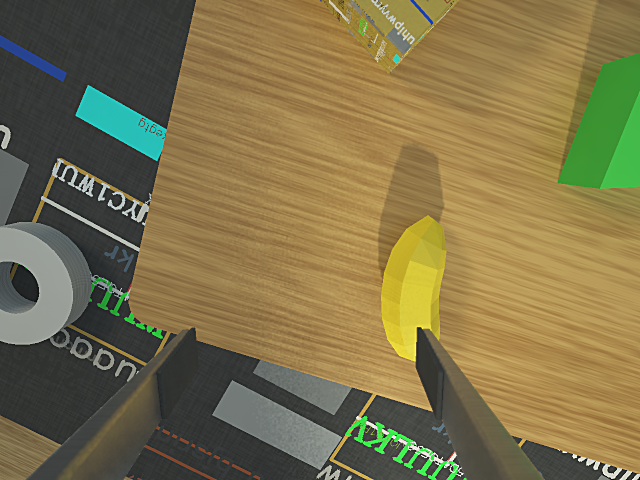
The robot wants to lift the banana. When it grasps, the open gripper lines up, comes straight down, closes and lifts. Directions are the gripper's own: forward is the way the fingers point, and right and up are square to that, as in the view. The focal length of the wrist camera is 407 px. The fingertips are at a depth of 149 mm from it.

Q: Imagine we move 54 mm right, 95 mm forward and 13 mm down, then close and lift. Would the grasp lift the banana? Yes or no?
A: Yes
